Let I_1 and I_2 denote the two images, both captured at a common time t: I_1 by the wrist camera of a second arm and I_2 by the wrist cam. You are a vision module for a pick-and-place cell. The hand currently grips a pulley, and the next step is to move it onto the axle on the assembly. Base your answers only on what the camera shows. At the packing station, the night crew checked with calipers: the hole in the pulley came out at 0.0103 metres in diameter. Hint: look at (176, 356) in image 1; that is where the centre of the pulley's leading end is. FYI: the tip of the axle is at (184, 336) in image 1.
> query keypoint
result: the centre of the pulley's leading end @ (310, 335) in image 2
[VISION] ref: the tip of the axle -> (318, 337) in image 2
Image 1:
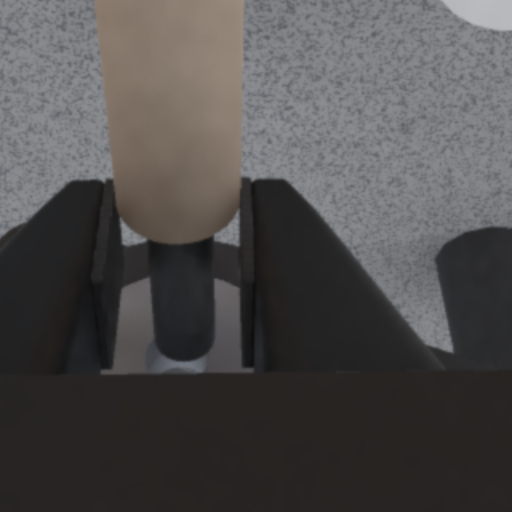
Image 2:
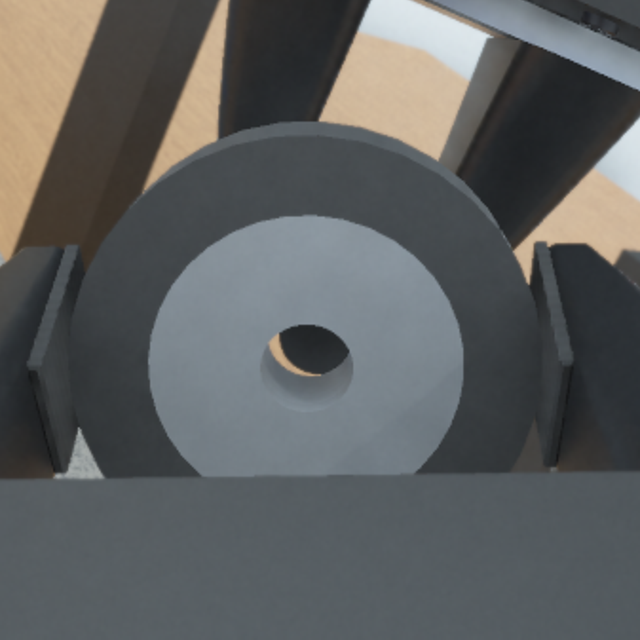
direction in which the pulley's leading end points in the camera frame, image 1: [0.01, -0.77, -0.64]
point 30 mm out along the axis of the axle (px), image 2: (307, 446)

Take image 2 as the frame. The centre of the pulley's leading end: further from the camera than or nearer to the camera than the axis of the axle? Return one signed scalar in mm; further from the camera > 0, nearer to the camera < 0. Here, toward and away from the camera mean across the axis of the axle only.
-1.5

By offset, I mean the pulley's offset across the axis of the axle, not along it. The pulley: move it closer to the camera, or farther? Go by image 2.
Farther
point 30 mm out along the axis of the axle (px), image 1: (189, 437)
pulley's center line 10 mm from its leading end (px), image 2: (307, 366)
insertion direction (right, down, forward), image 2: [-0.03, -0.19, 0.98]
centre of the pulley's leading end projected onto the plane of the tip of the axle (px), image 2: (311, 325)
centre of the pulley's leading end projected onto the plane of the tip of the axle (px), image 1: (176, 342)
